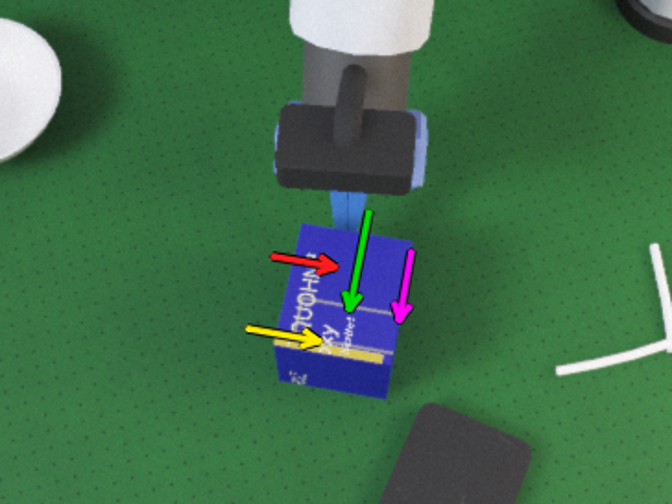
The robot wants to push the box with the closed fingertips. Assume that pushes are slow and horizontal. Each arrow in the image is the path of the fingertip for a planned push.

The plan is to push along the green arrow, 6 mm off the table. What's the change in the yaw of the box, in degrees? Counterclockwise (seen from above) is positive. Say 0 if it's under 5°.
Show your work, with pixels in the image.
The push goes from (368, 212) to (349, 309).
In the image, it goes mostly down.
The center of mass is at (344, 312). Projected to the push's height, it's at (344, 328).
The push's line passes through the center of mass.
Pushing down, through the center of mass, slides it with almost no turn.
Answer: 0
